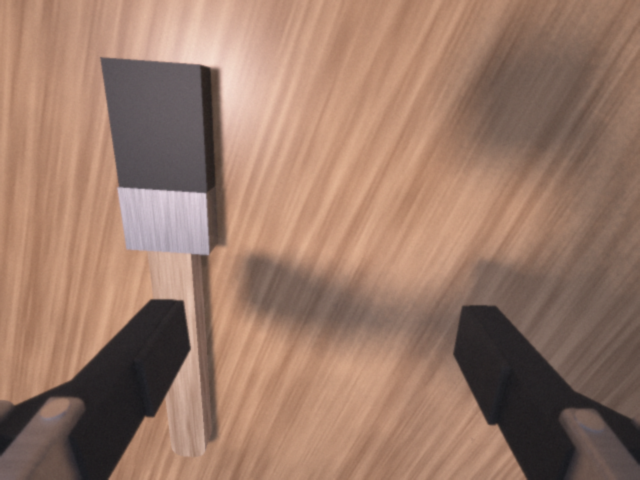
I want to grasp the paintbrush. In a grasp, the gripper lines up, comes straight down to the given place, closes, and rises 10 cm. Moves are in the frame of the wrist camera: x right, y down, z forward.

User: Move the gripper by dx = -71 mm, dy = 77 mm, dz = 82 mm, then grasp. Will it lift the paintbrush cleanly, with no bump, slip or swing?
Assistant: Yes.

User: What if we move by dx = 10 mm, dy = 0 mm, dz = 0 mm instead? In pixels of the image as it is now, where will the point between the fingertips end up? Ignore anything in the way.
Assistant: (353, 327)
